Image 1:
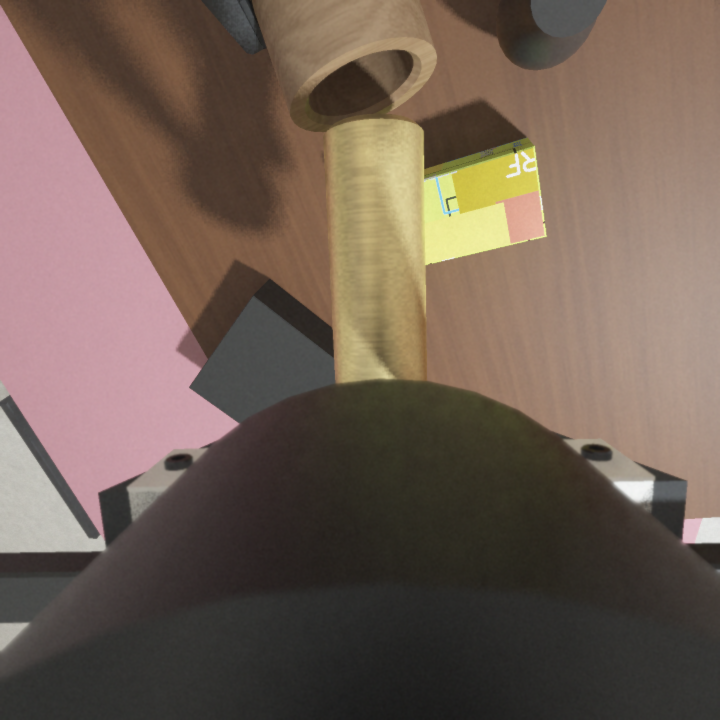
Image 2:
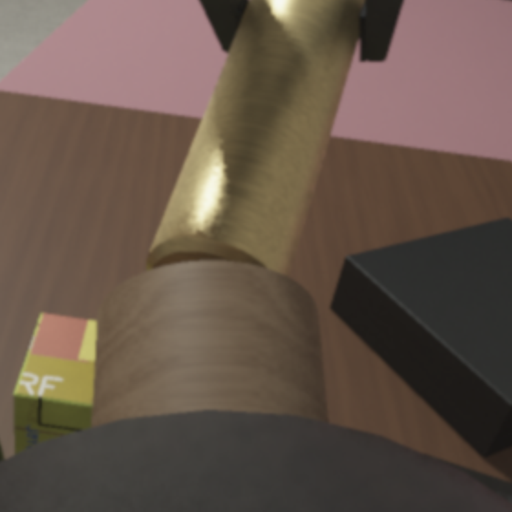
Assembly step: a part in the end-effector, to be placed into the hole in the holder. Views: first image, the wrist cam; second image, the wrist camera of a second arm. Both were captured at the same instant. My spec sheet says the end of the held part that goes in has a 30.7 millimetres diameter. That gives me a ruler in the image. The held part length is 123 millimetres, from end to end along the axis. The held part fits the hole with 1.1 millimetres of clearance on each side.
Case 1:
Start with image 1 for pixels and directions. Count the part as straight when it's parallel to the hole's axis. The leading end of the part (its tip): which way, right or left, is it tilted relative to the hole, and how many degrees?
Right, 17°
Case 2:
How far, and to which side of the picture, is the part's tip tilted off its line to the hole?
17° to the right
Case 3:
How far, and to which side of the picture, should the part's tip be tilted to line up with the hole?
17° to the left
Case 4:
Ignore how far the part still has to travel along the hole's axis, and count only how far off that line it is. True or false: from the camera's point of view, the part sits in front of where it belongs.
False
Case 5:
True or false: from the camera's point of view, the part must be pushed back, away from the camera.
False
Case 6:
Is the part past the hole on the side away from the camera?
Yes
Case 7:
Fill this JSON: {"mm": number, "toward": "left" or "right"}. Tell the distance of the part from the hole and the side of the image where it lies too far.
{"mm": 0.8, "toward": "left"}
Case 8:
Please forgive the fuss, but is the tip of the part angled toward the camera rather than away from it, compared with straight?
Yes
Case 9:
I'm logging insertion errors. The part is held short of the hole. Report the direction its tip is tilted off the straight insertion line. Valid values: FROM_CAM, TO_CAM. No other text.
TO_CAM
